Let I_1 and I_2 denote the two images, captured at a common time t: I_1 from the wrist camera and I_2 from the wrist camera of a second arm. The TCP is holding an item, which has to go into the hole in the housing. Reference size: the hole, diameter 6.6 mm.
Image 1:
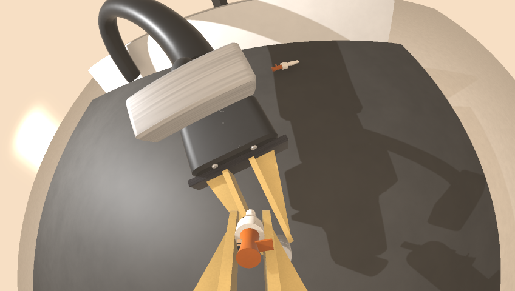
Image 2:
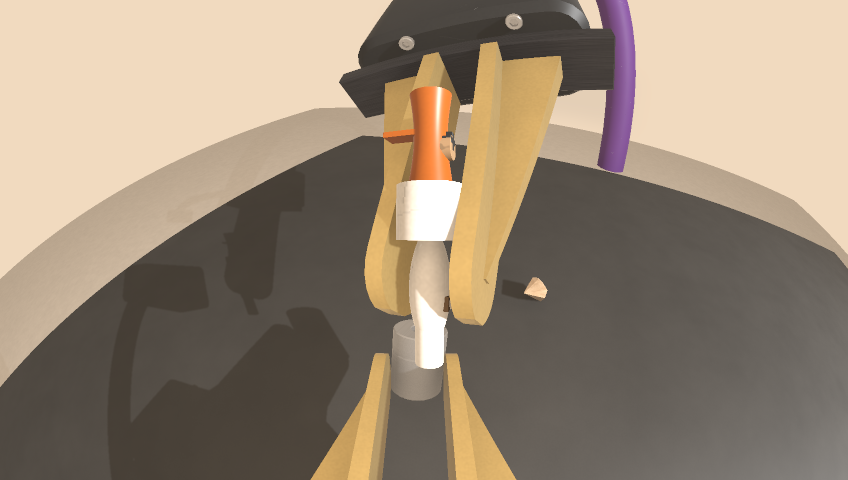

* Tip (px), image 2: [429, 363]
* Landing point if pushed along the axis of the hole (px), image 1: [252, 210]

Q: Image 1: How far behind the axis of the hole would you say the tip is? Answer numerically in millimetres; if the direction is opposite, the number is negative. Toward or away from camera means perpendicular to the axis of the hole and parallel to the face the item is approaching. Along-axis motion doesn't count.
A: -34

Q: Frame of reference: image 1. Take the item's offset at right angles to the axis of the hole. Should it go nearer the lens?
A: No
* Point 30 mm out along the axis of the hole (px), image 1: [280, 280]
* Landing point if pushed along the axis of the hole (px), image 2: [425, 397]
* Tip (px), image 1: [250, 213]
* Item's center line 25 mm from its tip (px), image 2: [430, 241]

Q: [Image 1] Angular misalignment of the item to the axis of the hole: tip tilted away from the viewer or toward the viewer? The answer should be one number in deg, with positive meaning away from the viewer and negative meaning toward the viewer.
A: -2
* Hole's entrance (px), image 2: [420, 328]
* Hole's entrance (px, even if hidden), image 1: [279, 257]

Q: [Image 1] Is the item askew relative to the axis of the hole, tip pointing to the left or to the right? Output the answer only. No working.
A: Left
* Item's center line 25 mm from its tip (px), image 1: [250, 228]

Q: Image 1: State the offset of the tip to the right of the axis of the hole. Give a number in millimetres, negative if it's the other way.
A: -22
